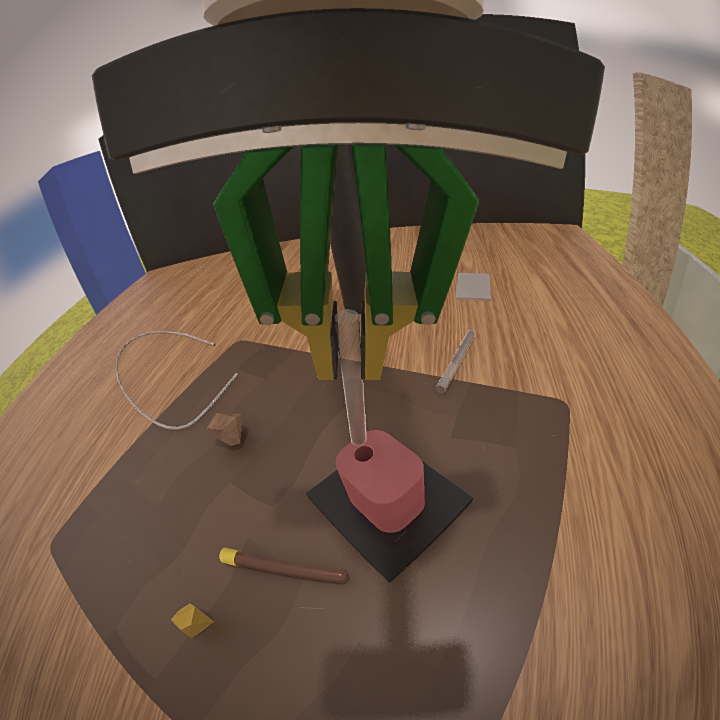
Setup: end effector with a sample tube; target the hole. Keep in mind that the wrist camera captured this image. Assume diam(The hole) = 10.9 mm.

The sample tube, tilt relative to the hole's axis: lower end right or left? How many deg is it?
left, 5 deg

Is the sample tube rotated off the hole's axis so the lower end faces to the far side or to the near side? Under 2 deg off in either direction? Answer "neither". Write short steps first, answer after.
If it were straight, the sample tube would be seen about 39° from end-on
It's seen about 31° from end-on
Its top leans 39 - 31 = 8° to the near side, so its lower end points to the far side
Final answer: far side

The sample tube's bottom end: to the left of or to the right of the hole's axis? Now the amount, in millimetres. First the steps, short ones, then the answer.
Lower end at x=358, y=440, hole at x=363, y=452
Gap along the axis ≈ 8.5 mm
Pushed straight in, it lands at x=361, y=448
Its miss has a component of 1.1 px left
Scale that way ≈ 1.74 px/mm
Offset = 1.1 / 1.74 = 0.6 mm
Final answer: left, 0.6 mm

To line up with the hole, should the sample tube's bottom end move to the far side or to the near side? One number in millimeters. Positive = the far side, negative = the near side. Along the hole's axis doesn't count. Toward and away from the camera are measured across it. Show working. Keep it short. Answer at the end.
Lower end at x=358, y=440, hole at x=363, y=452
Gap along the axis ≈ 8.5 mm
Pushed straight in, it lands at x=361, y=448
Its miss has a component of 4.6 px to the far side
Scale that way ≈ 1.38 px/mm
Offset = 4.6 / 1.38 = 3.3 mm
Final answer: -3.3

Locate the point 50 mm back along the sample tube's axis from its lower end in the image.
x=353, y=382

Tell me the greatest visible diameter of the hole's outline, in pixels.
19 px

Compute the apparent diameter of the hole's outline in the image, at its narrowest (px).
15 px

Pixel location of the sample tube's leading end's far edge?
x=357, y=434

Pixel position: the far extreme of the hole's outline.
x=361, y=445

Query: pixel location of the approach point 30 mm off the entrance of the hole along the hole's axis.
x=354, y=419

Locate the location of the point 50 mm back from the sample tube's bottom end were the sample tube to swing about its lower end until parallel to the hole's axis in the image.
x=340, y=373
